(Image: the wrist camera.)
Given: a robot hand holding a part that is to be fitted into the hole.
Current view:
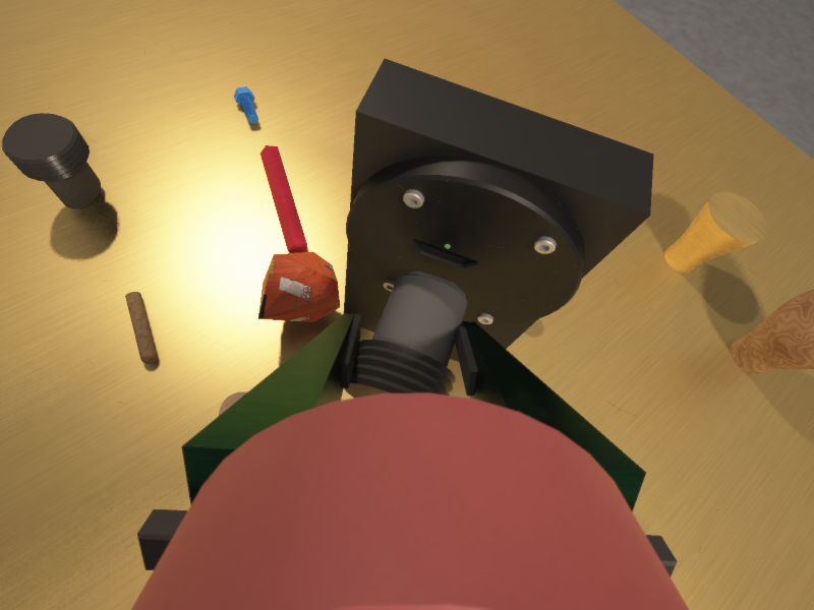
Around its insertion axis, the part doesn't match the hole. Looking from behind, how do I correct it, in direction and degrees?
Clockwise by 5°
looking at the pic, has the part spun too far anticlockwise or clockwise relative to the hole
anticlockwise
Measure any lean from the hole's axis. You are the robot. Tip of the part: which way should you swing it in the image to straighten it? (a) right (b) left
b
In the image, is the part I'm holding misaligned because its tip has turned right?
Yes
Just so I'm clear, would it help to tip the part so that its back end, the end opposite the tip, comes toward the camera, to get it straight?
Yes
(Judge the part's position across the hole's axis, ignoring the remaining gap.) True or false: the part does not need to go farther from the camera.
True
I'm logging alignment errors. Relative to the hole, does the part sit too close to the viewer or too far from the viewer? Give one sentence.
It sits too far from the viewer.
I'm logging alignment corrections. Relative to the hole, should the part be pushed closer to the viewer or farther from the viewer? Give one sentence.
It should be pushed closer to the viewer.
